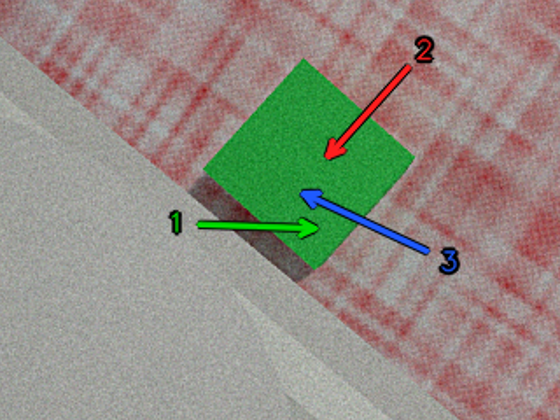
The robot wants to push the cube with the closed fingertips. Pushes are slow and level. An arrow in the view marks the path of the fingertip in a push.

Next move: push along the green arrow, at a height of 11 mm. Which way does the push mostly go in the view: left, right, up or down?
right

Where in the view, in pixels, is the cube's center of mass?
[313, 171]

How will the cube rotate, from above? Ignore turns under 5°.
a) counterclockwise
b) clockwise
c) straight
a
